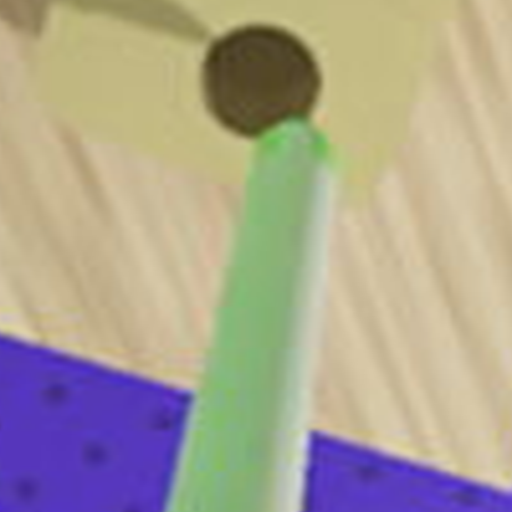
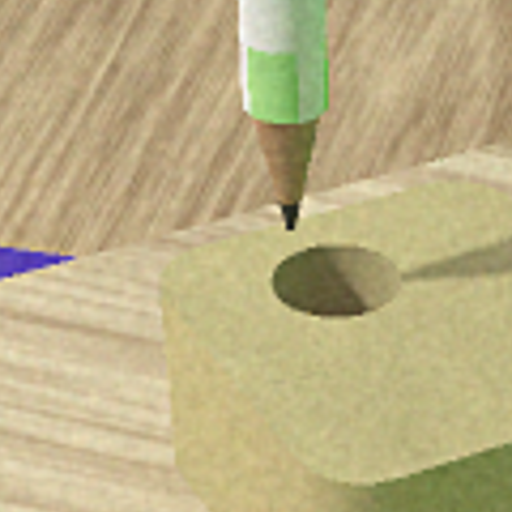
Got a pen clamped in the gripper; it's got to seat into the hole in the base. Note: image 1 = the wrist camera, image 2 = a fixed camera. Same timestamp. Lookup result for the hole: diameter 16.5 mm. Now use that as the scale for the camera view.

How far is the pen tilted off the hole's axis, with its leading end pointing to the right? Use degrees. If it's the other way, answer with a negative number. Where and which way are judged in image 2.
-1

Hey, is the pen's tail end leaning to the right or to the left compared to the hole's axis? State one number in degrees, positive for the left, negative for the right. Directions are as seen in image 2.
-1

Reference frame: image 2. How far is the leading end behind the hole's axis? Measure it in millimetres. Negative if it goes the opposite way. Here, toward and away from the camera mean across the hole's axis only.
-2.9

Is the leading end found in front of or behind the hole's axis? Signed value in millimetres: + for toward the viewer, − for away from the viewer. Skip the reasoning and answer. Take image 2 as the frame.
2.9

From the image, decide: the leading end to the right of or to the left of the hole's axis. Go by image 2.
Left

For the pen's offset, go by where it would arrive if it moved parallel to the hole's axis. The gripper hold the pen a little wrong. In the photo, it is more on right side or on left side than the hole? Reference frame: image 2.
Left side

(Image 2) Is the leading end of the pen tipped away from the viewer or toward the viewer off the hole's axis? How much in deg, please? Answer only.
Toward, 3 degrees
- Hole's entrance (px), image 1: (259, 82)
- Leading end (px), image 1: (303, 116)
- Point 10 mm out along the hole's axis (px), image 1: (258, 103)
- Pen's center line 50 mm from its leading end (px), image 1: (277, 265)
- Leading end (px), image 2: (290, 228)
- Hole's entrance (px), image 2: (336, 280)
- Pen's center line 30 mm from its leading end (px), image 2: (282, 14)
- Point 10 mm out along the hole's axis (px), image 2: (333, 215)
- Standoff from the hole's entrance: 10.2 mm
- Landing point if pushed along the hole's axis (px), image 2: (294, 295)
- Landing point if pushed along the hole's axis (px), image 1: (303, 94)

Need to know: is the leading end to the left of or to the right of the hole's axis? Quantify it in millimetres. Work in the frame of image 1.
Right, 5.9 mm

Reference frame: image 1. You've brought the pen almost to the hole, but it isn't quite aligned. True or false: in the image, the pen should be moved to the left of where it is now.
True
